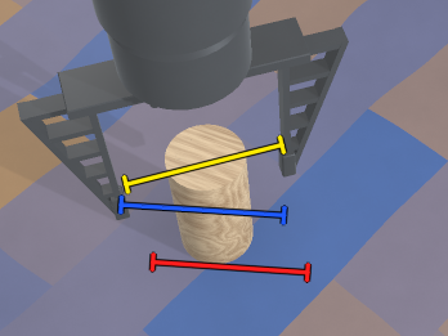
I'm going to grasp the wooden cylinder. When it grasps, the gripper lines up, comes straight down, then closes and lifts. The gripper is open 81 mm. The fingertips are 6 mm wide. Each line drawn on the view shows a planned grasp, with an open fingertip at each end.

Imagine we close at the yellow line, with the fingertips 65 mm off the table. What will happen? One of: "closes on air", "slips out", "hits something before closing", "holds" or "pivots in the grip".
holds
